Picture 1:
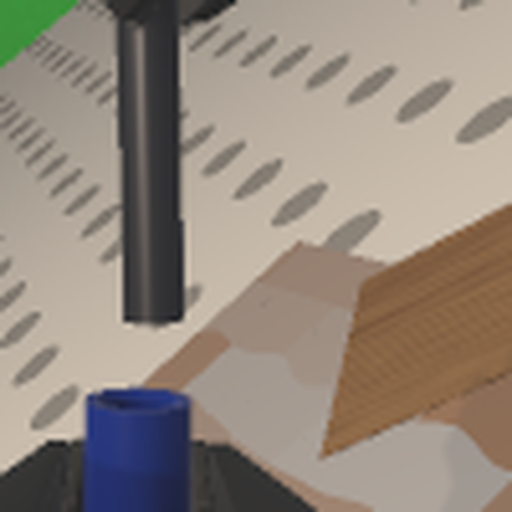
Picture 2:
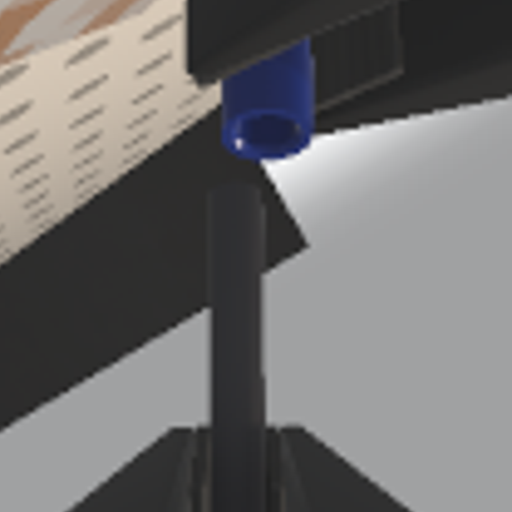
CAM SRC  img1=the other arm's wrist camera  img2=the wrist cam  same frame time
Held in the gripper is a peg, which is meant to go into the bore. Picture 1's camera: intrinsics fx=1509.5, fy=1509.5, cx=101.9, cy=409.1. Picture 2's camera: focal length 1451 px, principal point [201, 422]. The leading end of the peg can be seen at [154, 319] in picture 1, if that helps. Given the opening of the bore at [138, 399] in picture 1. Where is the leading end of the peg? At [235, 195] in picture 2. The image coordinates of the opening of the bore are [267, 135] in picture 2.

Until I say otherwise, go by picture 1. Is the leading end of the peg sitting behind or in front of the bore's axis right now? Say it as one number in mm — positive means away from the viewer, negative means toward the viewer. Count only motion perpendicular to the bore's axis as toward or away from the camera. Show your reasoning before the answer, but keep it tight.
Picture 1: leading end at [154, 319], bore at [138, 399]
Picture 2: leading end at [235, 195], bore at [267, 135]
Let g be the gap along the axis, d the offset away from picture 1's camera, and s the offset to the right in picture 1
s ≈ 2.0 mm
In picture 1 it looks 10.4 mm out along the axis: 0.97 g + 0.23 d = 10.4
In picture 2 it looks -4.8 mm across the axis (right is positive): -0.82 d - 0.57 s = -4.8
Solving: g = 9.7 mm, d = 4.5 mm
Answer: 4.5
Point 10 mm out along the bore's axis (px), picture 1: [138, 323]
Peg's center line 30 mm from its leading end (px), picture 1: [148, 83]
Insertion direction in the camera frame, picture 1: [0.00, 0.97, 0.24]
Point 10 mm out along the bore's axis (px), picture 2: [267, 193]
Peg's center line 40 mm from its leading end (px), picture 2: [237, 451]
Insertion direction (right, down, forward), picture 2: [0.00, -0.93, 0.38]
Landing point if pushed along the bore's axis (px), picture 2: [235, 140]
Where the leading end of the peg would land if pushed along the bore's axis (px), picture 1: [153, 392]

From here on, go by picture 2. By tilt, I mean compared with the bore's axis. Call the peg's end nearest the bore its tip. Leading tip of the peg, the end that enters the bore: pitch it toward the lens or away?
Away
